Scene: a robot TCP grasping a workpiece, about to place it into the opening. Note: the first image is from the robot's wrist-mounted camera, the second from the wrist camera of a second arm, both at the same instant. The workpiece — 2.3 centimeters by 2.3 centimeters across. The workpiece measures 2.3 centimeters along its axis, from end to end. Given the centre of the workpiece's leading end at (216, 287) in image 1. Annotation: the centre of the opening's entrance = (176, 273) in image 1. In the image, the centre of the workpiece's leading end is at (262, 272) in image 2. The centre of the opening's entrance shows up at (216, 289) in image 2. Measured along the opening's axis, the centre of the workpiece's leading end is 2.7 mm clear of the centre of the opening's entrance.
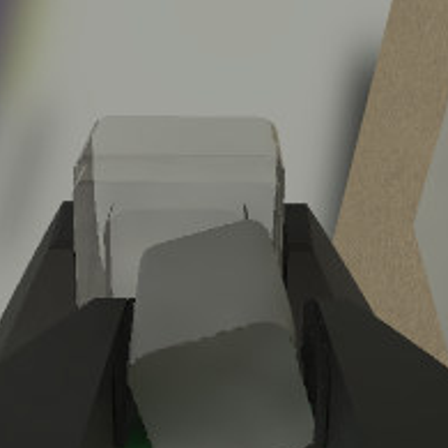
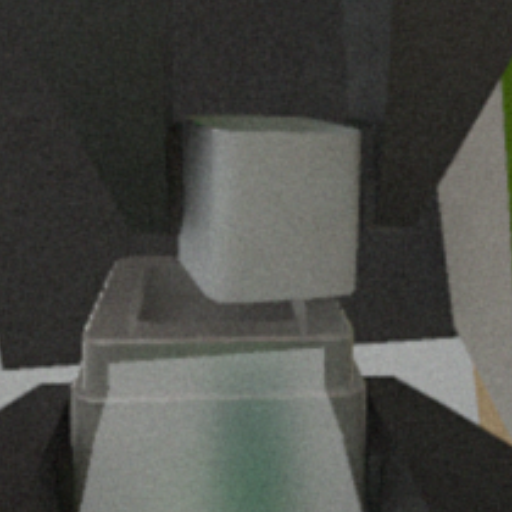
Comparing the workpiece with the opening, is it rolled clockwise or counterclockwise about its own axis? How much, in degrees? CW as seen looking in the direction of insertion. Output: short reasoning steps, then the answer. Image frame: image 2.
Across its leading end, its midline runs from (191, 277) to (328, 268)
Matched to the opening, that would run from (188, 270) to (335, 275)
So it's rolled about 16° counterclockwise
Answer: Counterclockwise, 16 deg
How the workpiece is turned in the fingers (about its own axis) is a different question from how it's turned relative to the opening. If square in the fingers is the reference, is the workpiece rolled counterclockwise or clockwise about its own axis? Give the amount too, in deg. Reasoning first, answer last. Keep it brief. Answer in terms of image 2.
Across its leading end, its midline runs from (191, 277) to (328, 268)
Square in the fingers, that would run from (188, 270) to (335, 275)
So it's rolled about 16° counterclockwise
Answer: Counterclockwise, 16 deg
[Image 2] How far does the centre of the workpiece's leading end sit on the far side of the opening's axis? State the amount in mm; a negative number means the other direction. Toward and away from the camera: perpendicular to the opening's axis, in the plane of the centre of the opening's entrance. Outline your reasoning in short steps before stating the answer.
Image 2: leading end at (262, 272), opening at (216, 289)
Image 1: leading end at (216, 287), opening at (176, 273)
Let g be the gap along the axis, d the offset away from image 2's camera, and s the offset to the right in image 2
s ≈ 7.2 mm
In image 2 it looks 2.3 mm out along the axis: 0.94 g + 0.34 d - 0.01 s = 2.3
In image 1 it looks 1.6 mm out along the axis: 0.61 g - 0.79 d - 0.04 s = 1.6
Solving: g = 2.6 mm, d = -0.3 mm
Answer: -0.3
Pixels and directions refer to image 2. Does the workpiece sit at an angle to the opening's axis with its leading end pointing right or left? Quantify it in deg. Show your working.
Leading end at (262, 272)
20 mm back along its center line: (267, 145)
If it were straight, that would be at (260, 145)
The difference has a component of 7.0 px right
At about 6.42 px/mm, that's 7.0 / 6.42 = 1.1 mm
Its tail end leans asin(1.1 / 20) = 3° that way, so its leading end points left
Answer: Left, 3 deg
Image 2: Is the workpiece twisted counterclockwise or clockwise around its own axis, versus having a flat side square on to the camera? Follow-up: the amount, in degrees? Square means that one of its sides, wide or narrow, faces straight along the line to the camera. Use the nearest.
Counterclockwise, 22 deg
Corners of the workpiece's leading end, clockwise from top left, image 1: (134, 249), (263, 213), (294, 322), (171, 357)
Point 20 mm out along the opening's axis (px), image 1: (166, 364)
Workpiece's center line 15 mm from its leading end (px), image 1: (220, 355)
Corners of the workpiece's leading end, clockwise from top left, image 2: (173, 254), (299, 247), (364, 294), (212, 306)
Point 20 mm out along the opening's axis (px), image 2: (215, 162)
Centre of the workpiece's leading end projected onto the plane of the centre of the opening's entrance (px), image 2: (262, 289)
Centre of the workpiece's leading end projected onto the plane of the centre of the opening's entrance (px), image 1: (216, 276)
